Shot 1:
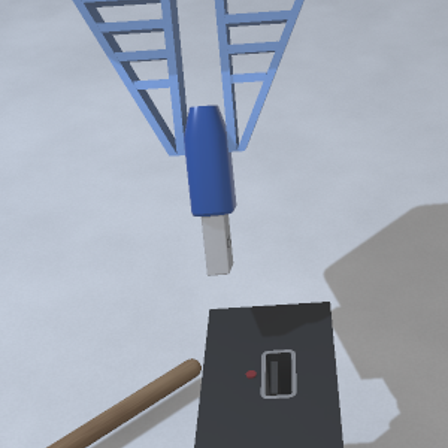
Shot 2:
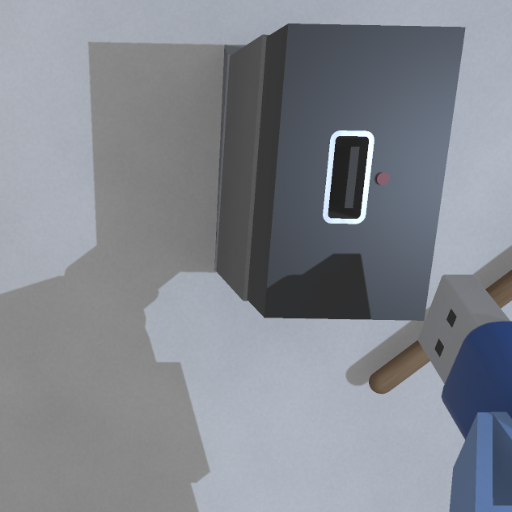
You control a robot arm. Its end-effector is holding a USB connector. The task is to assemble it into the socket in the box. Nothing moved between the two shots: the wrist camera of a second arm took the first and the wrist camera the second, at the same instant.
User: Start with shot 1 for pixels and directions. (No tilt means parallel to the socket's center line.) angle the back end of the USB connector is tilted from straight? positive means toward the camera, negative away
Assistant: -24°
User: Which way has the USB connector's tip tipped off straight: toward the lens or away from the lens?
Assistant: Toward the lens, by 24°.
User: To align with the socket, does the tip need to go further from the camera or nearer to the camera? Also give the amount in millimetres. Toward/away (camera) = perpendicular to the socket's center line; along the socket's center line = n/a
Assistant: Nearer, 18.4 mm
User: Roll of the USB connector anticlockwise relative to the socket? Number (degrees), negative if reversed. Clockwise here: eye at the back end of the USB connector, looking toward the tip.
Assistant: 1
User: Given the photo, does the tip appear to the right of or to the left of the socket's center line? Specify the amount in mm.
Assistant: Left, 9.1 mm
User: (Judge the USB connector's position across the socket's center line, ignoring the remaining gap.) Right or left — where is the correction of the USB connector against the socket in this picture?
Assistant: Right
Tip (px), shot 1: [220, 269]
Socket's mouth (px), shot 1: [278, 373]
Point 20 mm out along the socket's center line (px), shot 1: [270, 290]
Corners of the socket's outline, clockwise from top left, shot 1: [265, 353], [291, 352], [292, 394], [265, 396]
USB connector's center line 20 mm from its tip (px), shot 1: [210, 172]
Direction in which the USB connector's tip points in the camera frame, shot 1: [0.08, 0.98, 0.16]
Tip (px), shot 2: [444, 307]
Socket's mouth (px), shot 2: [348, 177]
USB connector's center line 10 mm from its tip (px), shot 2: [475, 353]
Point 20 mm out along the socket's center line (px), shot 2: [404, 186]
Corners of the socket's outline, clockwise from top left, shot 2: [335, 135], [369, 136], [360, 218], [327, 218]
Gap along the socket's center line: 13.7 mm
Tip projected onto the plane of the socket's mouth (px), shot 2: [402, 287]
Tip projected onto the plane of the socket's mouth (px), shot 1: [227, 323]
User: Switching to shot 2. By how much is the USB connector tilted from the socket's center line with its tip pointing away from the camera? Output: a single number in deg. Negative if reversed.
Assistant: -8
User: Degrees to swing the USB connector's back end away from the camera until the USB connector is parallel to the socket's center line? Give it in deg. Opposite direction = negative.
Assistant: -8
